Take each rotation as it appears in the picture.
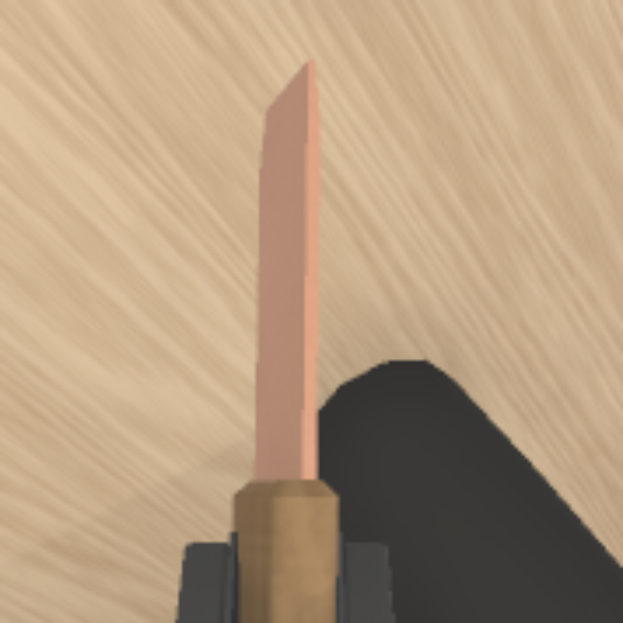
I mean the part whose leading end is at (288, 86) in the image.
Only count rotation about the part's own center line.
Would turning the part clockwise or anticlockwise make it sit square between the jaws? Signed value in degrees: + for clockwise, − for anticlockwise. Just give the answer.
-18
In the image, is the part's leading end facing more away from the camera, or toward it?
away
